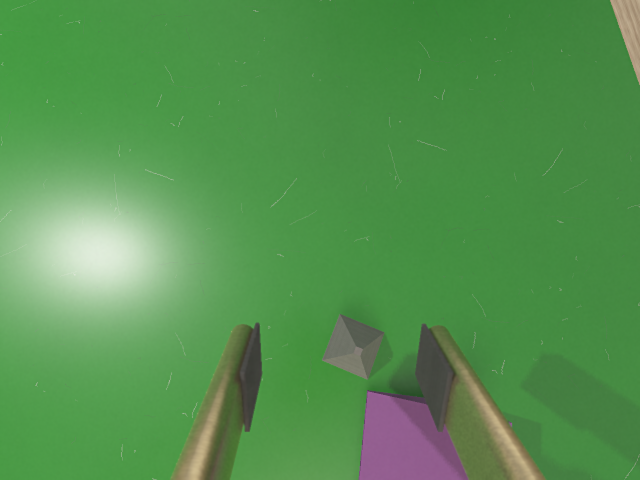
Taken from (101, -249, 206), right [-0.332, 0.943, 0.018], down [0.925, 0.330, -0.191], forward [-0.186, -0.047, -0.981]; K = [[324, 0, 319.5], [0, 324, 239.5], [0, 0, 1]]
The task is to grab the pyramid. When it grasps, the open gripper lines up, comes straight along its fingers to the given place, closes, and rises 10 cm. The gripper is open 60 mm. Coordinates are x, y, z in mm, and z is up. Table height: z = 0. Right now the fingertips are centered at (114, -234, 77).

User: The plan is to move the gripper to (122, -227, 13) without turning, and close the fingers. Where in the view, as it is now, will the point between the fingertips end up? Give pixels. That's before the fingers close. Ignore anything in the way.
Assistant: (338, 351)

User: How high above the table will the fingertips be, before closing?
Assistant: 13 mm

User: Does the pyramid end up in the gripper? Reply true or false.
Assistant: false
